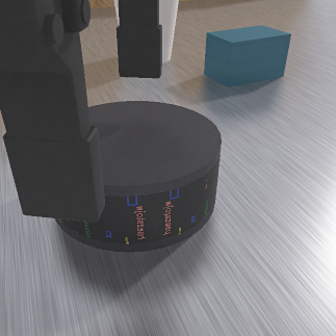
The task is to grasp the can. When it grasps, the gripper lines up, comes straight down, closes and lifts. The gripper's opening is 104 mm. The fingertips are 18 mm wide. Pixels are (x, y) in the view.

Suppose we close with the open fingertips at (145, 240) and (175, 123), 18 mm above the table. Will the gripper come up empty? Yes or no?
No
